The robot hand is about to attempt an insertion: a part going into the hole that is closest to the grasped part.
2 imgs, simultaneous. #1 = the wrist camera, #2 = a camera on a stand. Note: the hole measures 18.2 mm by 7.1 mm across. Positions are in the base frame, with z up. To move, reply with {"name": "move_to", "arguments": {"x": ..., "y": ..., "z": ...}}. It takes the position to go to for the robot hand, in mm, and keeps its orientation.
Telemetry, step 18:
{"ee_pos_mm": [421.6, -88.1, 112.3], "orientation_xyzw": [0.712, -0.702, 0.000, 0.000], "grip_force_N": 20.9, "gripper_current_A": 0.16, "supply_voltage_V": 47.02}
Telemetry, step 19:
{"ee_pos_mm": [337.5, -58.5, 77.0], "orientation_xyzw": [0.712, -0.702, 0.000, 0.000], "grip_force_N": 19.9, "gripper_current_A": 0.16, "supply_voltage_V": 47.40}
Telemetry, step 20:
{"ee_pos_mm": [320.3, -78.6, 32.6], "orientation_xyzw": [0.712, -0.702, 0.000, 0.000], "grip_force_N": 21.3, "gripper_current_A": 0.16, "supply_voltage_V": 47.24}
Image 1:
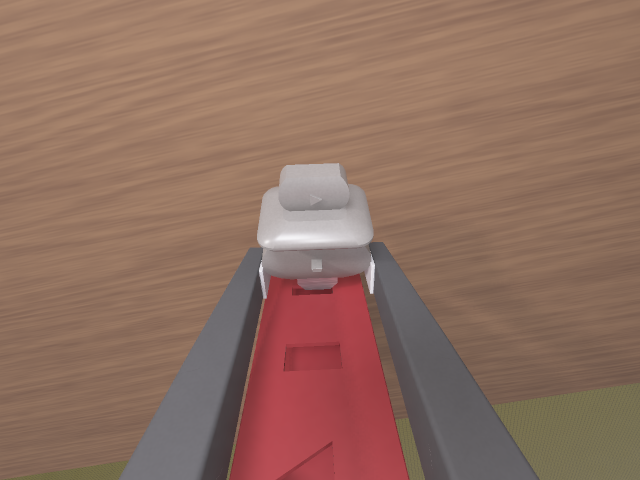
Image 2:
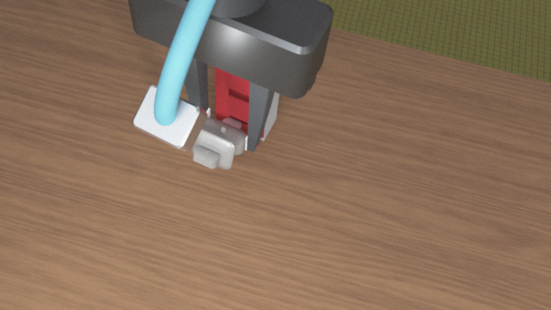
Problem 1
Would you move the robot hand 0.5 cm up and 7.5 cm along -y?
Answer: {"name": "move_to", "arguments": {"x": 320.3, "y": -153.6, "z": 37.6}}
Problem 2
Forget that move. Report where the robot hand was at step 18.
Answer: [421.6, -88.1, 112.3]
